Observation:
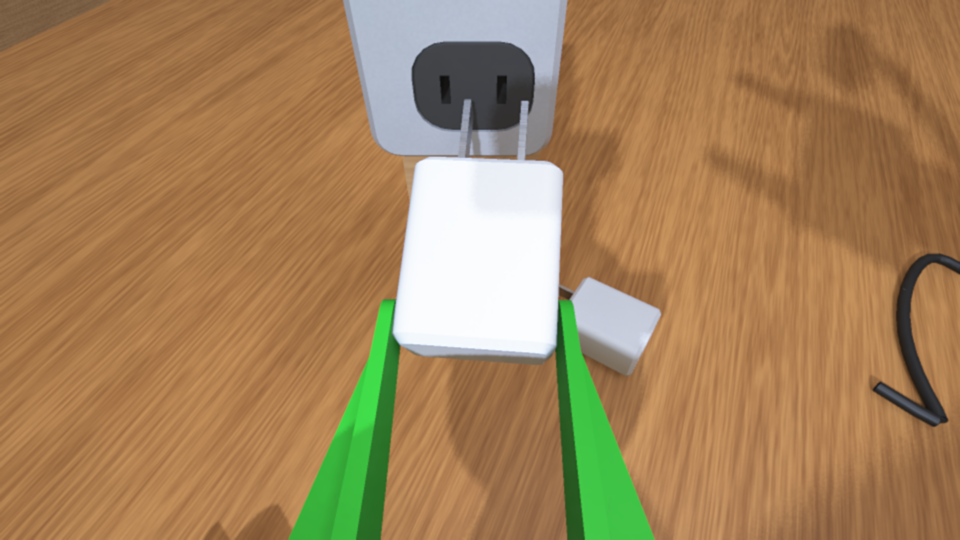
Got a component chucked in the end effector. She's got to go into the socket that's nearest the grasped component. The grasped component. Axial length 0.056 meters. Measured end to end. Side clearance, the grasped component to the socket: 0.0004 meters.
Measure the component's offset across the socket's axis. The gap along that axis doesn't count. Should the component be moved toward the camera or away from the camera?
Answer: toward the camera
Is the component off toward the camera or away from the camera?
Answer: away from the camera
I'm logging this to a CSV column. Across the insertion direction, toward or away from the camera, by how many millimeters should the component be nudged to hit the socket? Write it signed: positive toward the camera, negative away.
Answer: 2.8
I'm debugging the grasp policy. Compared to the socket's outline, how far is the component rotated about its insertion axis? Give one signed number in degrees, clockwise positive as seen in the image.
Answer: -2°
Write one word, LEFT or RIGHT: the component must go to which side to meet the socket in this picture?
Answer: LEFT
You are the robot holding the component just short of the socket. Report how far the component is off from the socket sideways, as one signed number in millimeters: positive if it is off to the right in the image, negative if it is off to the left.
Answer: +5.4 mm
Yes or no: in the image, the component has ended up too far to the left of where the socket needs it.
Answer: No
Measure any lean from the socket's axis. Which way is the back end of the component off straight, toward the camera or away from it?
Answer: Away from the camera, by 23°.
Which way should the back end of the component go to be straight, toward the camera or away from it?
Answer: Toward the camera, by 23°.
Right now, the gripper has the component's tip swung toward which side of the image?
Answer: Right
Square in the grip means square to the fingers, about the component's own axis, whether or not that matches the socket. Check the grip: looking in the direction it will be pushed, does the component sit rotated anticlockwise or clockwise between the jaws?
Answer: It sits rotated anticlockwise between the jaws.
